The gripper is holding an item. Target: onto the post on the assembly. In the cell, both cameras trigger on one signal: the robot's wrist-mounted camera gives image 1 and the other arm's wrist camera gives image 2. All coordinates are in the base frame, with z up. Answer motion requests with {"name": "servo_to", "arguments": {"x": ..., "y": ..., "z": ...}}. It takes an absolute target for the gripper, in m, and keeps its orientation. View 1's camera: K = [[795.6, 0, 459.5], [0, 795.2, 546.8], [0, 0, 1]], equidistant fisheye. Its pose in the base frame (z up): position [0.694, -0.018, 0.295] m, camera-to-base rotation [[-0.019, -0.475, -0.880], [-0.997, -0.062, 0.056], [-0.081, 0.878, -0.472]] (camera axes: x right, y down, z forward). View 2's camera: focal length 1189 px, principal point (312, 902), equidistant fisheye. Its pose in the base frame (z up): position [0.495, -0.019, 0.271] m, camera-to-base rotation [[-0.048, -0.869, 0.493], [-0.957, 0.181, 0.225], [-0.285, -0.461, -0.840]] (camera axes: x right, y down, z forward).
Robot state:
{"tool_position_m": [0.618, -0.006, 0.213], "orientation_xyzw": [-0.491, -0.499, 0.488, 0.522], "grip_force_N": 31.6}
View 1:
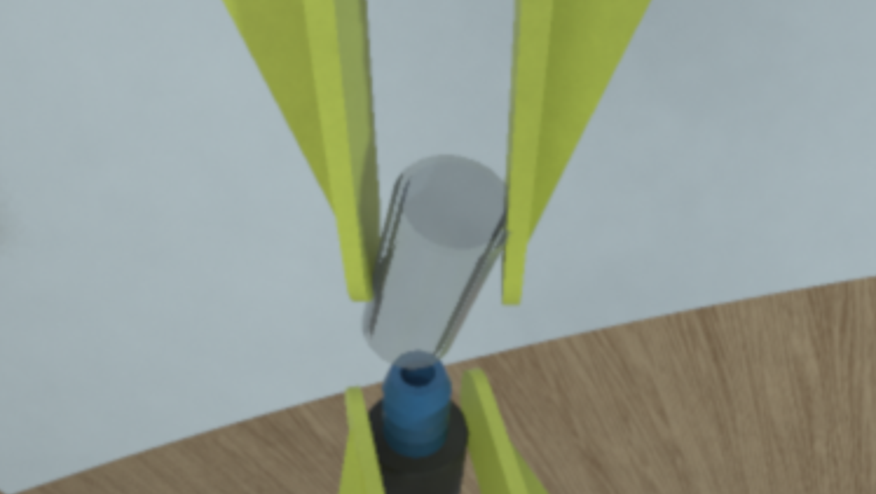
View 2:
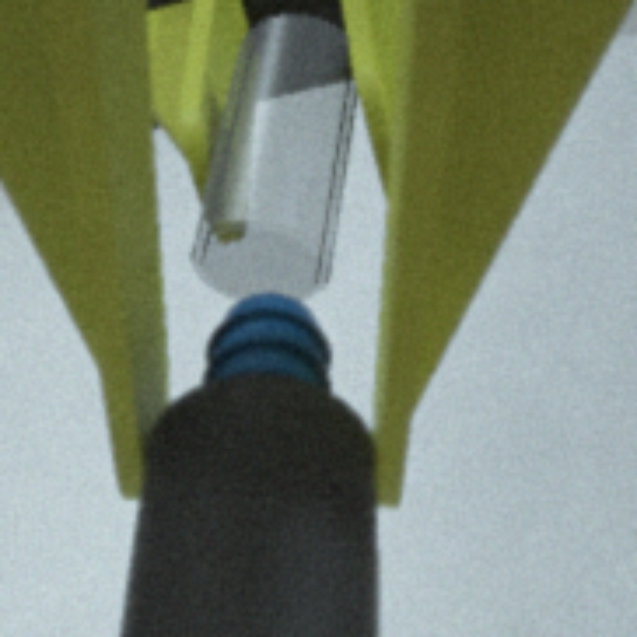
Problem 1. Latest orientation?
[-0.491, -0.499, 0.488, 0.522]
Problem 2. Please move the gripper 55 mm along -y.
{"name": "servo_to", "arguments": {"x": 0.618, "y": -0.061, "z": 0.213}}
